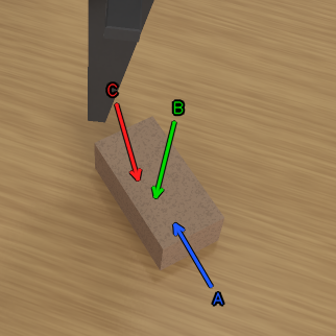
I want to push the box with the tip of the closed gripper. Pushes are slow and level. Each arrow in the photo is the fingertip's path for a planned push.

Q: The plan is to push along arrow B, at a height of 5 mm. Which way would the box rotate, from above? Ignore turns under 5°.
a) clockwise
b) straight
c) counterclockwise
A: c
